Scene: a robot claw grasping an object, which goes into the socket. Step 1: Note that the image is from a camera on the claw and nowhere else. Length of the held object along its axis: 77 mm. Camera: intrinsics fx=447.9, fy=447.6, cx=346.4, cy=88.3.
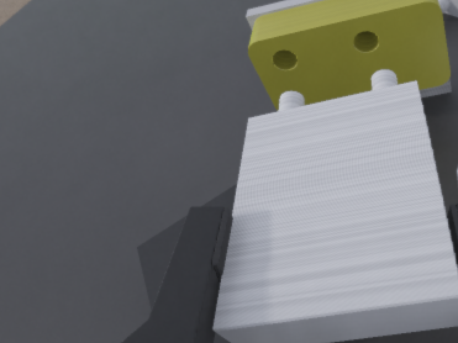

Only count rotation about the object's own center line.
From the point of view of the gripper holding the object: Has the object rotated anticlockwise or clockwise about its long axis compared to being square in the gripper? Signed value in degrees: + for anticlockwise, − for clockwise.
16
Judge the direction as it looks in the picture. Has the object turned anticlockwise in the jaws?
yes
